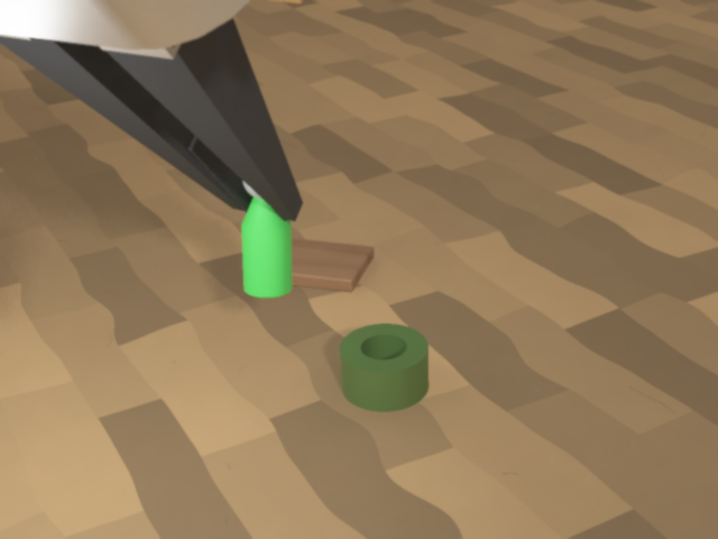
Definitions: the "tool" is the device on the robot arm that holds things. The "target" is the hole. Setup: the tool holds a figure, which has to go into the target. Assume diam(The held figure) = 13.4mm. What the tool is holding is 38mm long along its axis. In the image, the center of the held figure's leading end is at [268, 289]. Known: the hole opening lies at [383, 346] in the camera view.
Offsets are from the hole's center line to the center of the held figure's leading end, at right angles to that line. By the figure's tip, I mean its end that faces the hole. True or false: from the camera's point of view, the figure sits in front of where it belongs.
True
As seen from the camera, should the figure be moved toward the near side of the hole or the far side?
far
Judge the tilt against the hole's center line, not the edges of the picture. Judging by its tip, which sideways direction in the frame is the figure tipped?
Left
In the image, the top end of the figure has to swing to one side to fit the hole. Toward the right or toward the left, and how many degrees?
Toward the left, 3°
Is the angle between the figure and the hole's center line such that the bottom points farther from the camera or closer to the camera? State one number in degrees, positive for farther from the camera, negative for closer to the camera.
-7
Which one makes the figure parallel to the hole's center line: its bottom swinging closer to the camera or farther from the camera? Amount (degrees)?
farther, 7°
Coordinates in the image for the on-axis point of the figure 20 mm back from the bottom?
[266, 221]
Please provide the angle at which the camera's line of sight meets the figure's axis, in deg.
67°
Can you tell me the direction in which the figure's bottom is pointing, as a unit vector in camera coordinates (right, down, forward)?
[-0.01, 0.93, 0.37]
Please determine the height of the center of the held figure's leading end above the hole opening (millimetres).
25.9 mm
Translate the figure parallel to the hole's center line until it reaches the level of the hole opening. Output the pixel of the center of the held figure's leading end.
[275, 367]
